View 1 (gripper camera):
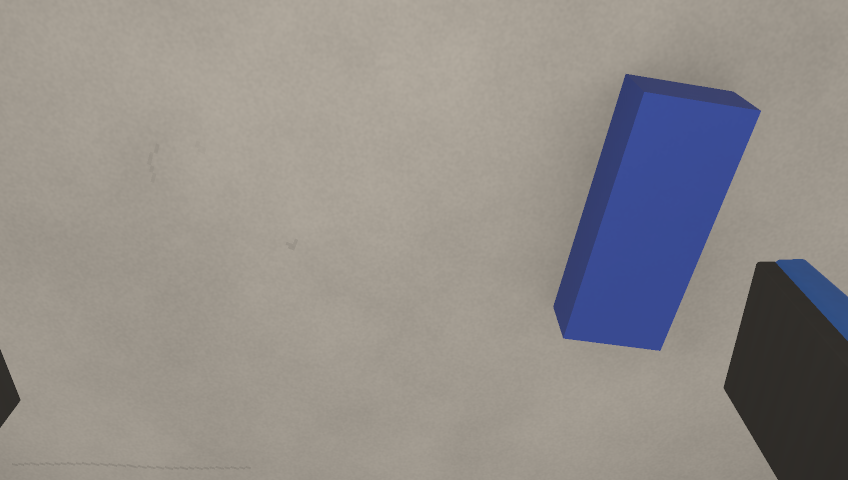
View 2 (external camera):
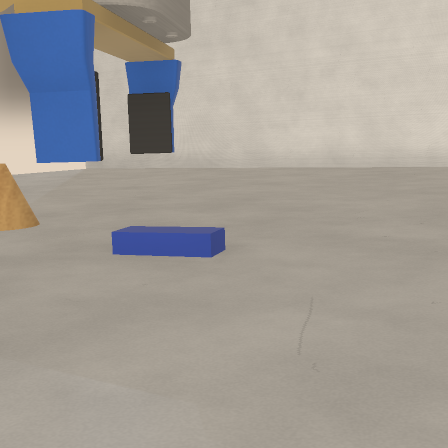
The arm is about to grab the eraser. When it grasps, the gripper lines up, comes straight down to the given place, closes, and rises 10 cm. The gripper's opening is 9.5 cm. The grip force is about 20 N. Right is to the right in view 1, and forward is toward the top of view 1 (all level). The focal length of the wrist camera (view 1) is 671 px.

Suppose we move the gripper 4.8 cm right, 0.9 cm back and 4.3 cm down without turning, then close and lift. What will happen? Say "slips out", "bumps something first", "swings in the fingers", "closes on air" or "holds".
holds
